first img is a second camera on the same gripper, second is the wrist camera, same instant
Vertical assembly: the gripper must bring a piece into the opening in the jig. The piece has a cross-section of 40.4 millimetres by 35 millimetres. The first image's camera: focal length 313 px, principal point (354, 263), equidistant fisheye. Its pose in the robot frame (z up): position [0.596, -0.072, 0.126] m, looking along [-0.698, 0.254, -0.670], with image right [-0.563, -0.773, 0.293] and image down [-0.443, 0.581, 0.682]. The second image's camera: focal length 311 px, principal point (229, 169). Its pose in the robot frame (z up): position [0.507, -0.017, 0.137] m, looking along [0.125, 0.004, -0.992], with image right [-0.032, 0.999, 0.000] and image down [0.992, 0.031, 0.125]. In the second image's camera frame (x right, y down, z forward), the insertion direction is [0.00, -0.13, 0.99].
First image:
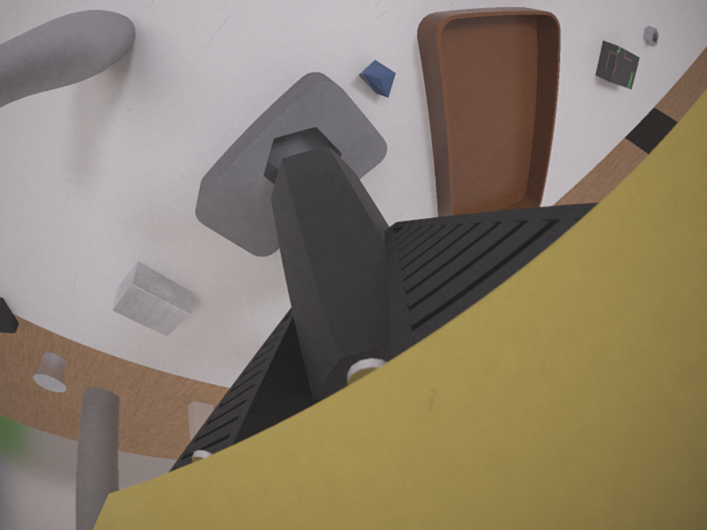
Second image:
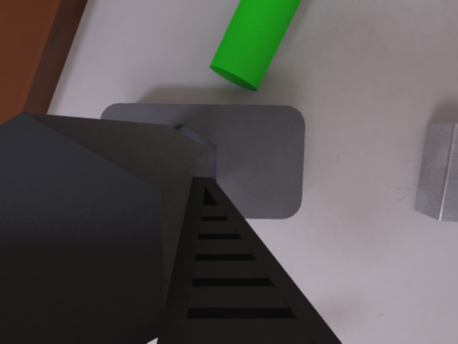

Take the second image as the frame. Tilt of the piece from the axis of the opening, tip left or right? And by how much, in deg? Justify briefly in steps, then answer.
Tip at (168, 172)
50 mm back along its center line: (132, 196)
If it were straight, that would be at (132, 196)
The difference has a component of 0.0 px left
At about 3.66 px/mm, that's 0.0 / 3.66 = 0.0 mm
Its back end leans asin(0.0 / 50) = 0° that way
Final answer: 0°
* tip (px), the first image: (313, 185)
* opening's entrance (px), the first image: (302, 164)
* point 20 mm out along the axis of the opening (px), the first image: (309, 182)
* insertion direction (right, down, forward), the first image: [-0.29, -0.68, 0.67]
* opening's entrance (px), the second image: (180, 165)
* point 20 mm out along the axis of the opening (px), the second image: (173, 170)
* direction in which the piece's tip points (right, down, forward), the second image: [0.00, -0.13, 0.99]
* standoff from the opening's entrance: 24.2 mm
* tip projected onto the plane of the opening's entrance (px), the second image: (177, 165)
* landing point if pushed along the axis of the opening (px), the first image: (304, 162)
